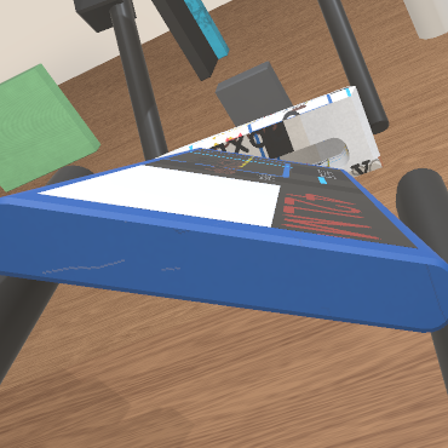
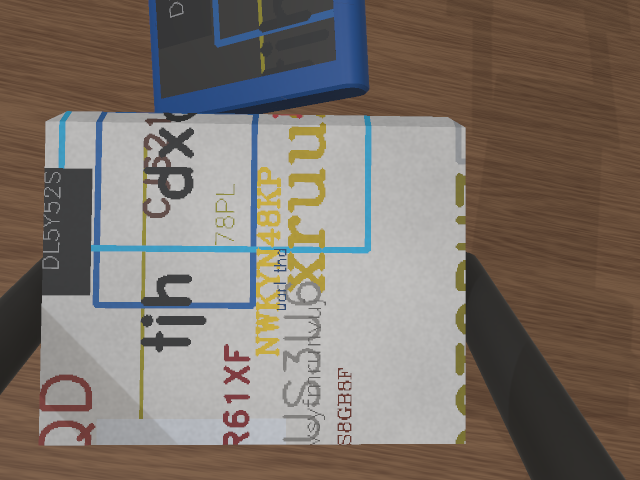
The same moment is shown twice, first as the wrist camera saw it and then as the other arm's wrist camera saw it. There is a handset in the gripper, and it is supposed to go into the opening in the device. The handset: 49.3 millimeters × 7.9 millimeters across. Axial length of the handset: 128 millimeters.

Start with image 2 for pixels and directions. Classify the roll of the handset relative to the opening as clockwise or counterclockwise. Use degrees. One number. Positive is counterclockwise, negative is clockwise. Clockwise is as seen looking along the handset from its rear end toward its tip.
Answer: -28.9
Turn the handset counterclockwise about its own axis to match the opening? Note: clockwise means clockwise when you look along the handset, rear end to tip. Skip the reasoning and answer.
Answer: yes
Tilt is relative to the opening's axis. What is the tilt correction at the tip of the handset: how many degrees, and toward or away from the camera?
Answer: 1.9° toward the camera
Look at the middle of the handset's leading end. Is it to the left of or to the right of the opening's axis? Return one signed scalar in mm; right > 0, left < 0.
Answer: -1
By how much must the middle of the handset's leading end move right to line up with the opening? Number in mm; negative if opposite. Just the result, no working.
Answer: 1
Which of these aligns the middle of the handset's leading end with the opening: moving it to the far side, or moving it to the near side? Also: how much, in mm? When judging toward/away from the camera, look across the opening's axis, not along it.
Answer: 2 mm to the far side
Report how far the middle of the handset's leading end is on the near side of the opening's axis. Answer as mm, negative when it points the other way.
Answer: 2
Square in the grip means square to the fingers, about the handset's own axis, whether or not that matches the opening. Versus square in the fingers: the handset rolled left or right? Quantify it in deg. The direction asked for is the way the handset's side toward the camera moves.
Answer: 8.2° left
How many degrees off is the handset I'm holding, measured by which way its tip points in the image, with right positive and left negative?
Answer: 3.6°
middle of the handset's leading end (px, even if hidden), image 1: [270, 171]
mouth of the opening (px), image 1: [270, 177]
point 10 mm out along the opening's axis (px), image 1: [267, 181]
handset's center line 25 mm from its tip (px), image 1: [266, 178]
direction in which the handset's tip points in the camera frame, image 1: [-0.05, -0.05, 1.00]
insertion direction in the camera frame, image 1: [-0.01, -0.11, 0.99]
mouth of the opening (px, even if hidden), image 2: [259, 133]
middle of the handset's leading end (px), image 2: [253, 110]
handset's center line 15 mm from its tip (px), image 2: [249, 36]
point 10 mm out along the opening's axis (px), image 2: [259, 85]
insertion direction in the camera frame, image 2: [-0.01, 1.00, -0.03]
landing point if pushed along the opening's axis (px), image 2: [253, 131]
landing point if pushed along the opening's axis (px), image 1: [271, 169]
